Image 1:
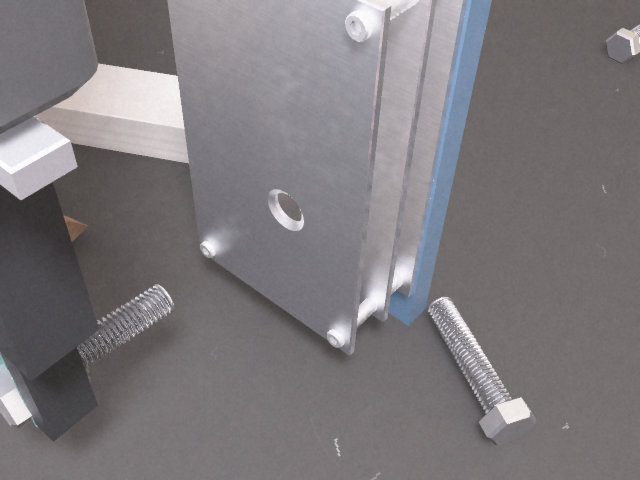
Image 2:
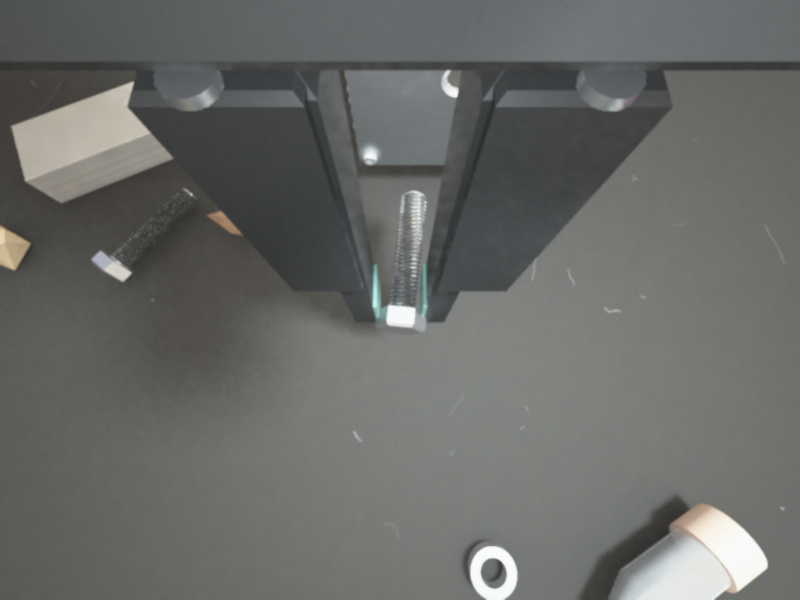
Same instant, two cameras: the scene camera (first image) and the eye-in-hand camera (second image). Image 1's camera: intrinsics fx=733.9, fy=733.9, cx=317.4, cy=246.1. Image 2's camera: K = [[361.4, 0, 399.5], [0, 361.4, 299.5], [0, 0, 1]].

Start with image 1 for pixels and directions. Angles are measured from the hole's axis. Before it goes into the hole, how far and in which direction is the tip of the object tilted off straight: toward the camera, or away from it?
4° toward the camera
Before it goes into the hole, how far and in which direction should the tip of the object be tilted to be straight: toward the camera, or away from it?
4° away from the camera
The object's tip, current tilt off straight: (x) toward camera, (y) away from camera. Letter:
x
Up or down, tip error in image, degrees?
Down 5°
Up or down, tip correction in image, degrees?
Up 5°
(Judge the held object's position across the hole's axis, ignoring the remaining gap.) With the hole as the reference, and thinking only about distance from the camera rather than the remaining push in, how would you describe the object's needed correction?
Closer to the camera
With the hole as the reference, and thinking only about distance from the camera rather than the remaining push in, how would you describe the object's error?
Further from the camera than the target
